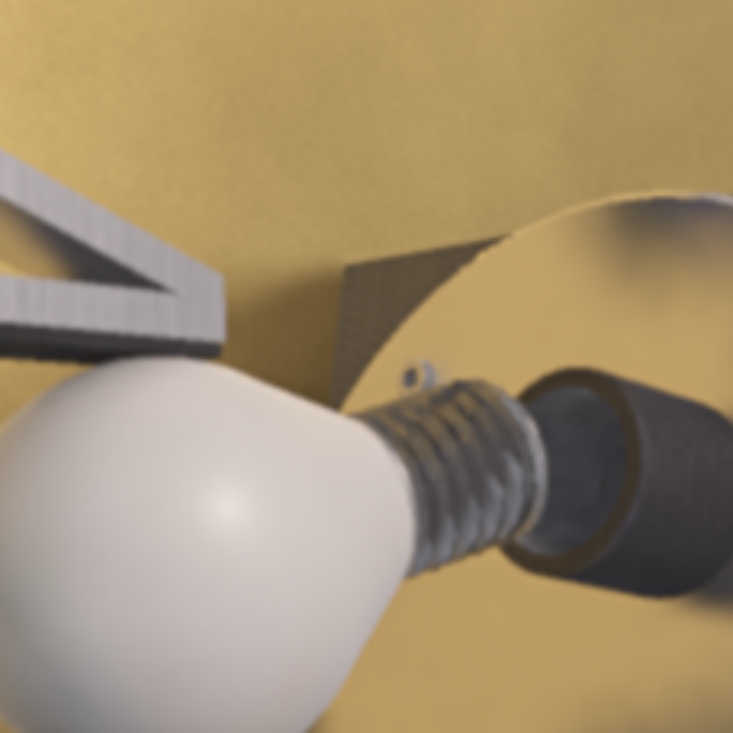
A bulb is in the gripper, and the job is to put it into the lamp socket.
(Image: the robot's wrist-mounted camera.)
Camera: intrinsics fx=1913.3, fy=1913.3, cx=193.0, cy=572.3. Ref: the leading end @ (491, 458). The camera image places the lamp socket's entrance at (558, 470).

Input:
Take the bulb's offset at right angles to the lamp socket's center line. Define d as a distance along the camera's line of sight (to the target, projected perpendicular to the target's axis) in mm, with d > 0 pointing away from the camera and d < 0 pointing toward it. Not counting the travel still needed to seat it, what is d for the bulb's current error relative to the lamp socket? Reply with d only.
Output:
-3.0

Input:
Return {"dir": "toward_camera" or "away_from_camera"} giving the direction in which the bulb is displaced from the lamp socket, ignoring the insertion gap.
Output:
{"dir": "toward_camera"}

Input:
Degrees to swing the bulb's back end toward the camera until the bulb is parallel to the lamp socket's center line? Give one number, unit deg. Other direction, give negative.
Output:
2

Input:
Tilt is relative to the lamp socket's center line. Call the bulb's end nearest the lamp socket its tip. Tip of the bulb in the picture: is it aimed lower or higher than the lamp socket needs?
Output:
higher

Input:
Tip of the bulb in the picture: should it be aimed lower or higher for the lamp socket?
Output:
lower

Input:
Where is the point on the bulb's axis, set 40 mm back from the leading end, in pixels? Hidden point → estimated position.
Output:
(64, 605)

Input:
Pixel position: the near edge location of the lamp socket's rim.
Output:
(622, 487)

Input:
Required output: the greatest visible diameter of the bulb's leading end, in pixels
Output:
166 px

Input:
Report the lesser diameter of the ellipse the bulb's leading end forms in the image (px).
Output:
104 px

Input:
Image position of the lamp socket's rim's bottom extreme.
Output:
(535, 552)

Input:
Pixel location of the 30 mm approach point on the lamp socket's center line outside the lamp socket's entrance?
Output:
(298, 401)

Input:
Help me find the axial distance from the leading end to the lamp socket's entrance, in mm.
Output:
11.3 mm

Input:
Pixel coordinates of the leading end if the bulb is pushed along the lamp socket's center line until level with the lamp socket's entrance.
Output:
(582, 482)

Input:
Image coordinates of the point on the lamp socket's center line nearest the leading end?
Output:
(467, 446)

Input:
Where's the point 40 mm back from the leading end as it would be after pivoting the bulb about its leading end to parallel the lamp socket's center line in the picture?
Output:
(91, 353)
